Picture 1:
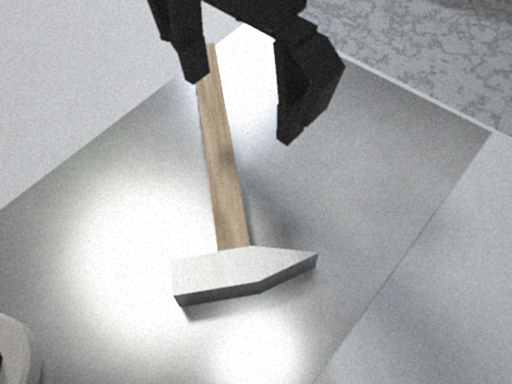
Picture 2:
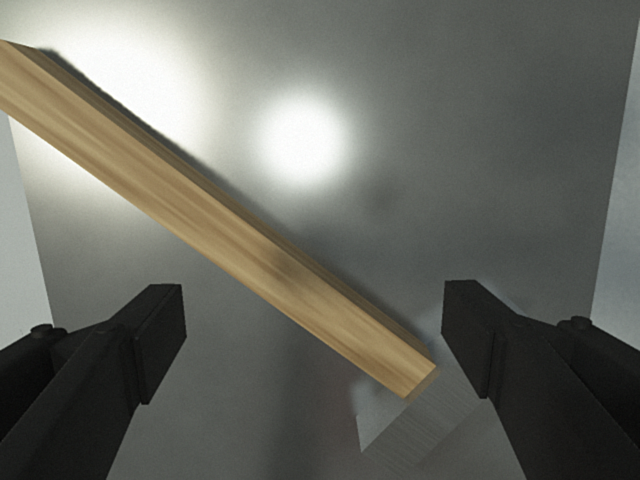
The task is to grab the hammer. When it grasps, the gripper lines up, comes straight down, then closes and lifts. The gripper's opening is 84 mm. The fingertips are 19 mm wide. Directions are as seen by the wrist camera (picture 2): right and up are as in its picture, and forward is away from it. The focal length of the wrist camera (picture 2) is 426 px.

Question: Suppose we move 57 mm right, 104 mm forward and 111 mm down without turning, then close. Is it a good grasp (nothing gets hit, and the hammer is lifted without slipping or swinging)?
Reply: No.

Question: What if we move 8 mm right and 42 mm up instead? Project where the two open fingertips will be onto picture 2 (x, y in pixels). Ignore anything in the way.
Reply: [210, 180] and [467, 177]

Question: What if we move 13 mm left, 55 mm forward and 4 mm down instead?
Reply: [195, 299] and [379, 296]
